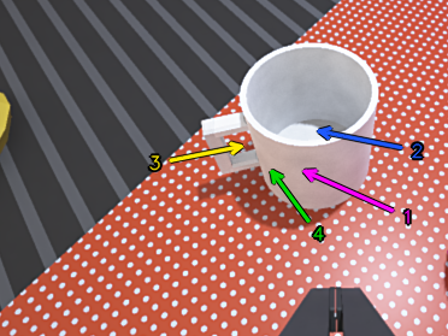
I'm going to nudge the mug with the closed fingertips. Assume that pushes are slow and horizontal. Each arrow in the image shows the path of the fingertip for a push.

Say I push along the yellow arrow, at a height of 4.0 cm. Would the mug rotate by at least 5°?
No.
